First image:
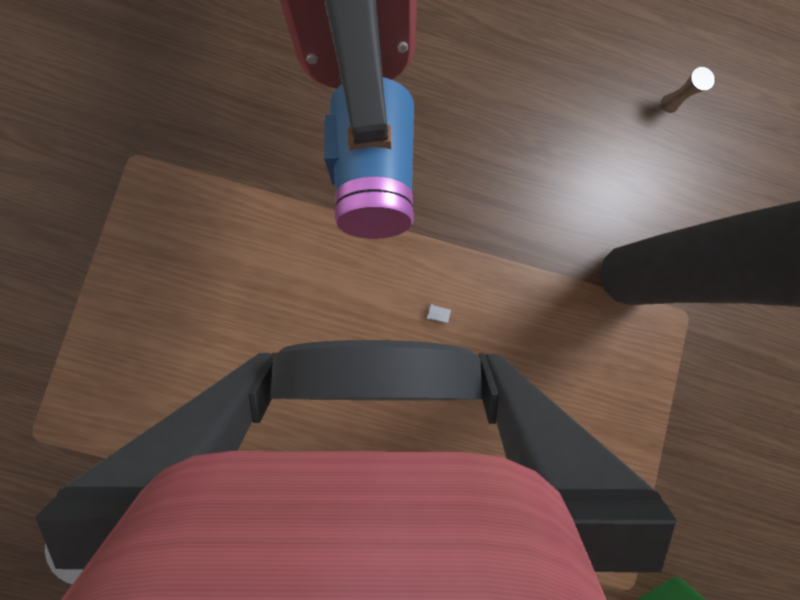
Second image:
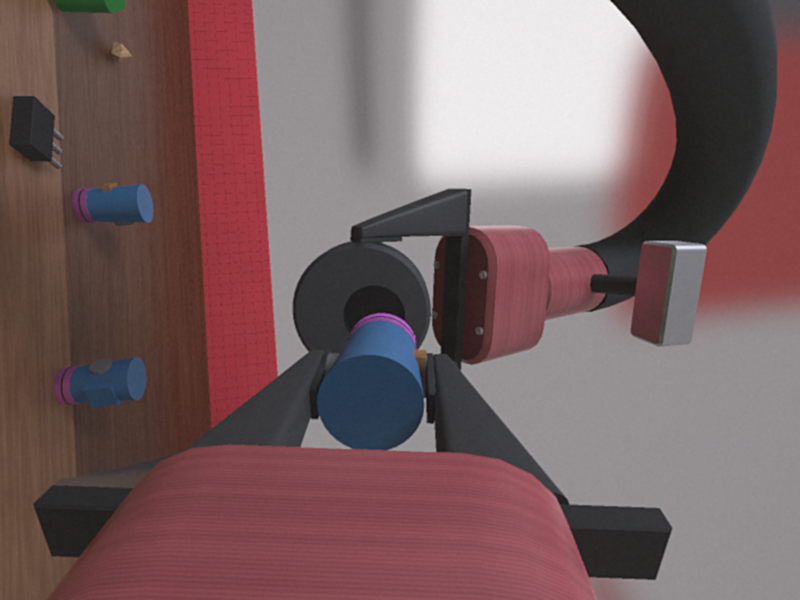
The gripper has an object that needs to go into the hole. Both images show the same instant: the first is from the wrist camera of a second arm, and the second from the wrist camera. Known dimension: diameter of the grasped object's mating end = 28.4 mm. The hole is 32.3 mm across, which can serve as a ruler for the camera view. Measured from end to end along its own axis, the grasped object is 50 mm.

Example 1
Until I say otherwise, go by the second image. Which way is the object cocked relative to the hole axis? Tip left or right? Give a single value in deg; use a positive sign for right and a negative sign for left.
+1
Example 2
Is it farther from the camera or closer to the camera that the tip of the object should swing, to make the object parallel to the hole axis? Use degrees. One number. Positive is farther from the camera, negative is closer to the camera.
+3
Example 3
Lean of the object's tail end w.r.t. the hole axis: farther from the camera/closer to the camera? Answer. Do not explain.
farther
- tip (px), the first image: [374, 224]
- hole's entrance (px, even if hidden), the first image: [373, 351]
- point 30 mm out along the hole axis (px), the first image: [375, 269]
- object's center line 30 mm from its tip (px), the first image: [373, 152]
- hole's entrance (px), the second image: [374, 315]
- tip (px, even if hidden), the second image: [382, 344]
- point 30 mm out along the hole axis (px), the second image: [369, 333]
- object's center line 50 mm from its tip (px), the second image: [370, 404]
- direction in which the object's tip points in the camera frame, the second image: [0.02, -0.24, 0.97]
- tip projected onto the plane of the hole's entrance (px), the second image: [386, 316]
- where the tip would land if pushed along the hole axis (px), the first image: [371, 349]
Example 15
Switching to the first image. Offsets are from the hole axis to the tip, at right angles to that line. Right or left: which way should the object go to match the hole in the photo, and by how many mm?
Right, 0.8 mm
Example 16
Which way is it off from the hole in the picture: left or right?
Left
